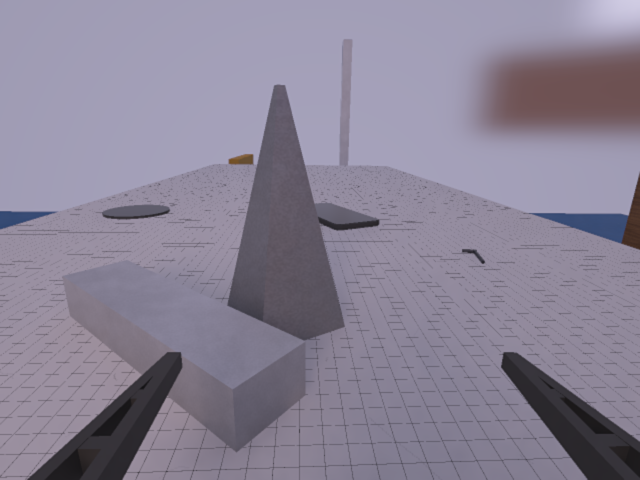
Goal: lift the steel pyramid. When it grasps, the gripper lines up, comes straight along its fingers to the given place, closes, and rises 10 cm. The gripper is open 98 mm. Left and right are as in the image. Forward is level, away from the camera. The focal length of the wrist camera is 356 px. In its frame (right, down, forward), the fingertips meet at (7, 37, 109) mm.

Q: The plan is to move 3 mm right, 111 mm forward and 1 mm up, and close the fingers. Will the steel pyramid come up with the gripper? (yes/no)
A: no
